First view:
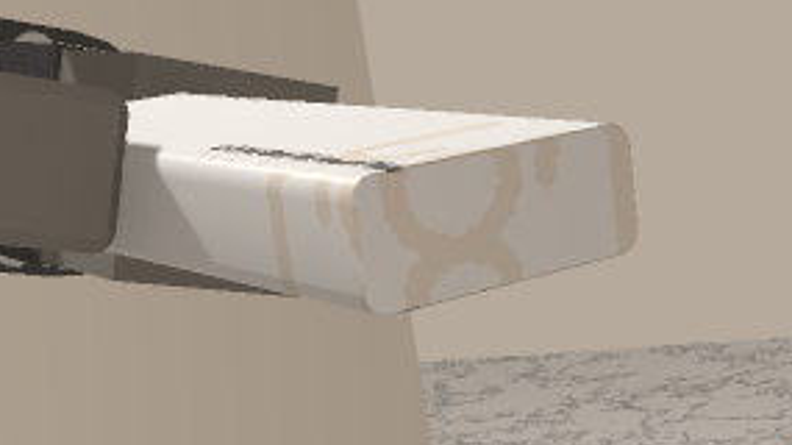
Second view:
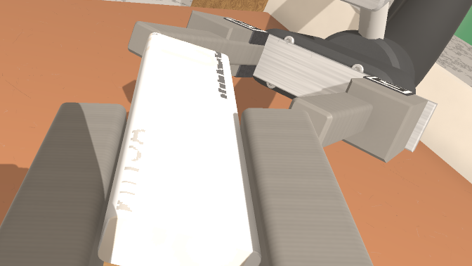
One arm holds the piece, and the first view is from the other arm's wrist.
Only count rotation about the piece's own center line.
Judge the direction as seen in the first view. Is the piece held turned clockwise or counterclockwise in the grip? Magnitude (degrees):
counterclockwise, 17.1°
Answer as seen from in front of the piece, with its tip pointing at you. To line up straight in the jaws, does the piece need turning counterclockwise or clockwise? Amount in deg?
clockwise, 17.1°
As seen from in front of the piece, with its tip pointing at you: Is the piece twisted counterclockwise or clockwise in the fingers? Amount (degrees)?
counterclockwise, 17.1°
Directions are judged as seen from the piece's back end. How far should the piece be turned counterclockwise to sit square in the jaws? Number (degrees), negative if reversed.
+17.1
